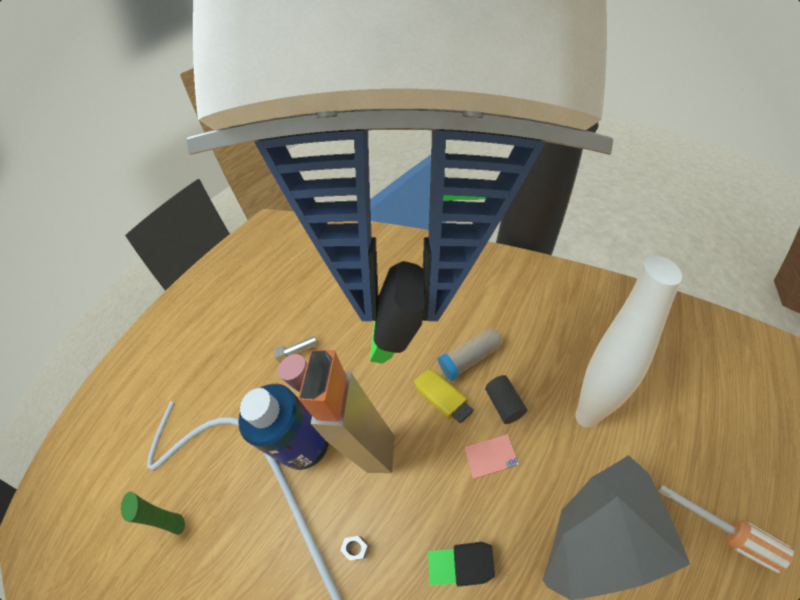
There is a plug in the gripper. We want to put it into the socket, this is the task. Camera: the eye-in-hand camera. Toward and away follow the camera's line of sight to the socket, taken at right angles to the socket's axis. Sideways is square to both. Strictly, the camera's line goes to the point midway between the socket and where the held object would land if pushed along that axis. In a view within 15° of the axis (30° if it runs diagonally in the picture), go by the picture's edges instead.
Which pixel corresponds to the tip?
[382, 339]
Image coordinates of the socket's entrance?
[317, 373]
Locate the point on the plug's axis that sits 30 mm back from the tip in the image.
[402, 299]
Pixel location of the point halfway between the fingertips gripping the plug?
[399, 310]
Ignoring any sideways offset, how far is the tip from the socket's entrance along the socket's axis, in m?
0.004 m
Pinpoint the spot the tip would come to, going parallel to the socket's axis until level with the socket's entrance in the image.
[383, 345]
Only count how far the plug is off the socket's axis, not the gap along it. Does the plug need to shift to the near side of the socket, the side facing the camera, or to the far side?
near
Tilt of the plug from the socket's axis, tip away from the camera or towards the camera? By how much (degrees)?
Away, 17°
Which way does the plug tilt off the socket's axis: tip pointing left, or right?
Left
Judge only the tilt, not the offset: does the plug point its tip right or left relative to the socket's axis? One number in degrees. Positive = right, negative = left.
-18
